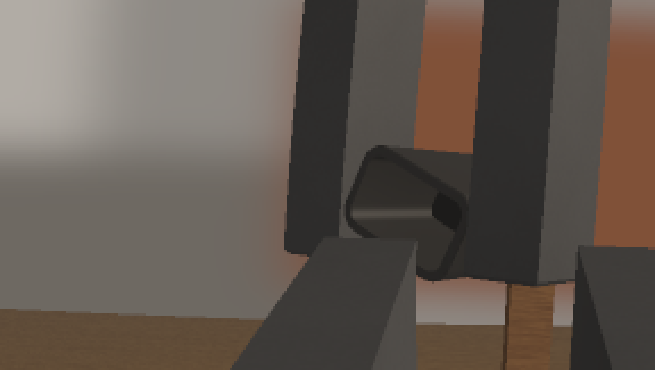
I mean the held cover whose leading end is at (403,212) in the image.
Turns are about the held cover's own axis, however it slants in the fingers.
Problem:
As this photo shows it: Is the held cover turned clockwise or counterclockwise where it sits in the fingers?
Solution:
Clockwise

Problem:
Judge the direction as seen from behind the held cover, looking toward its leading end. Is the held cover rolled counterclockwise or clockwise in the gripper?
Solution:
Counterclockwise
